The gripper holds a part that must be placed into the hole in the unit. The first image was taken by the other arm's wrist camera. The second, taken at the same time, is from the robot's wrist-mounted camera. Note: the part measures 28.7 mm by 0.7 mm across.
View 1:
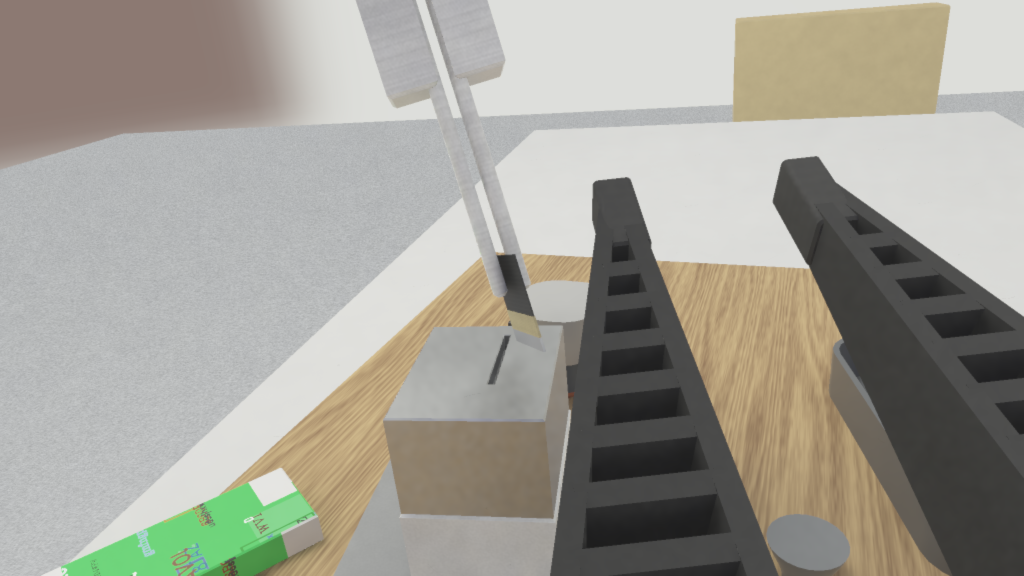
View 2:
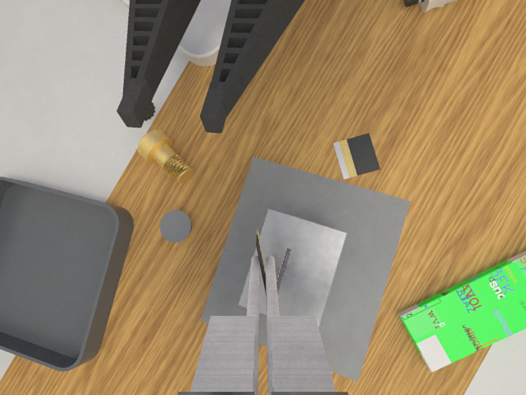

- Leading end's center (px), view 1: (530, 345)
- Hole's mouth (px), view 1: (499, 357)
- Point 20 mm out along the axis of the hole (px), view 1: (492, 297)
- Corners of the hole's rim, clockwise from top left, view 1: (504, 334), (510, 334), (494, 384), (487, 384)
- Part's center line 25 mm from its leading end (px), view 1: (504, 262)
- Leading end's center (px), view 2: (262, 255)
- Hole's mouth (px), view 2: (280, 276)
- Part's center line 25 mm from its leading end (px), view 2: (262, 274)
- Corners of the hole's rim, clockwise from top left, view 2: (287, 248), (290, 249), (273, 304), (270, 303)
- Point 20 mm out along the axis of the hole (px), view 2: (275, 279)
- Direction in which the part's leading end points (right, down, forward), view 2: [0.00, -0.19, 0.98]
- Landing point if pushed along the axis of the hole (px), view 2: (265, 254)
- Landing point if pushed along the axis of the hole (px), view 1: (532, 371)
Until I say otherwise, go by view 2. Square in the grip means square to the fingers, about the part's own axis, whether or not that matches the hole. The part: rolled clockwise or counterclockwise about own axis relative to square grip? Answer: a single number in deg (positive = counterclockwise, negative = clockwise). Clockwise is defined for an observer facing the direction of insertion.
11
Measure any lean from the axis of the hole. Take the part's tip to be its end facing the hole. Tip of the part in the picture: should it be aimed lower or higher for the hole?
lower
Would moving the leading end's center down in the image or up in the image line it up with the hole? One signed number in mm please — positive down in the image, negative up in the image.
11.1
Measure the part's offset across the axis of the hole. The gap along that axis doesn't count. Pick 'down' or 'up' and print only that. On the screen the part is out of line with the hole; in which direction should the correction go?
down
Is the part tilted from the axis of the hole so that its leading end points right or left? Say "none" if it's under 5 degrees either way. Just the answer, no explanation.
Left
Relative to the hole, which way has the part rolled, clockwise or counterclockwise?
Counterclockwise
